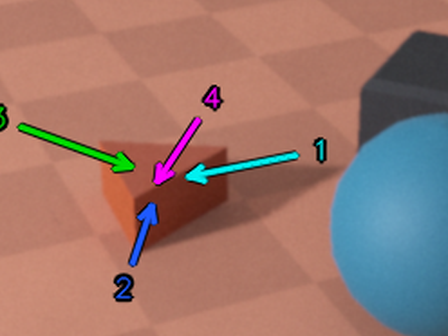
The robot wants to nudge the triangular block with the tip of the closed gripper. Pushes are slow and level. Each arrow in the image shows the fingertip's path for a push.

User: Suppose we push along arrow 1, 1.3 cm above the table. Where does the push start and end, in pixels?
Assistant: From [295, 155] to [189, 176]

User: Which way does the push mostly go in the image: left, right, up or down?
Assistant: left

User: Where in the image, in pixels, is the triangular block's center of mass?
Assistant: [154, 188]

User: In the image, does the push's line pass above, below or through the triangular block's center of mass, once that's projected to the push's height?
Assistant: Through it

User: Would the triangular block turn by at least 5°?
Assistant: No
